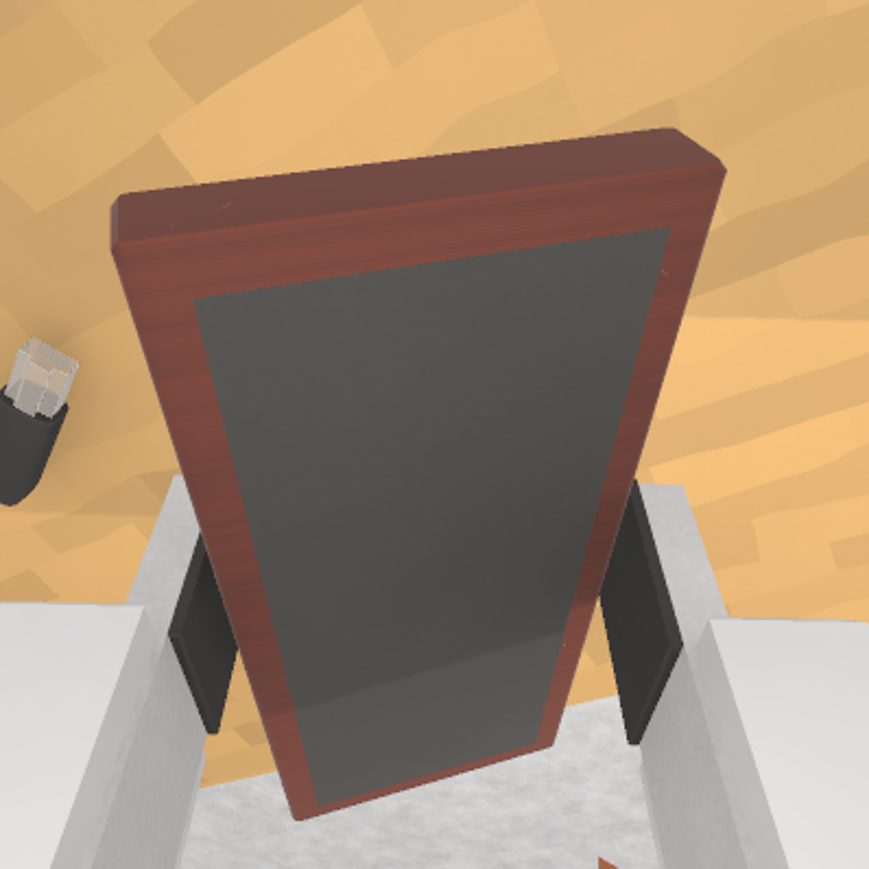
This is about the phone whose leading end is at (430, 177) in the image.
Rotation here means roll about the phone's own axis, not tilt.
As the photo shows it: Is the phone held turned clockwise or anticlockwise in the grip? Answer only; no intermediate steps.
anticlockwise
